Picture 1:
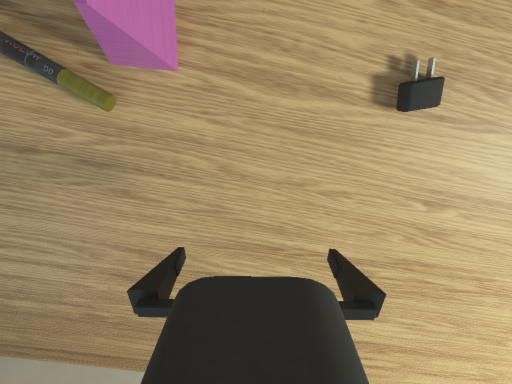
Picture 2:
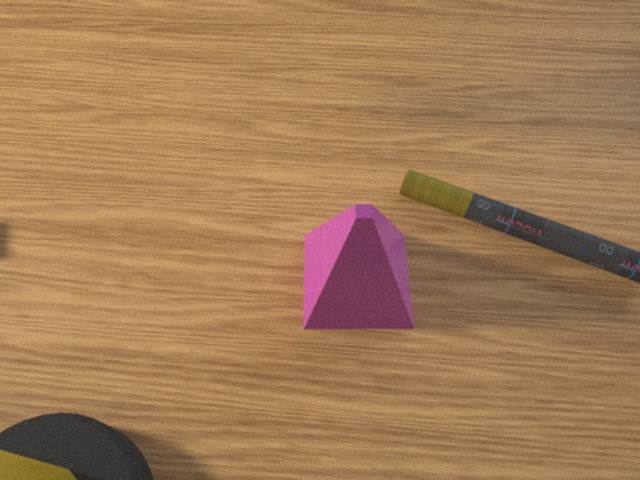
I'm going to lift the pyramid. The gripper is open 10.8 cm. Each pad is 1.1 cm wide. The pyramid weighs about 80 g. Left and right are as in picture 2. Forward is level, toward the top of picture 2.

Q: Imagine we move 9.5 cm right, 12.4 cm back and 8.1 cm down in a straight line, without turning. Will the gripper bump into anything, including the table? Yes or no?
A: Yes
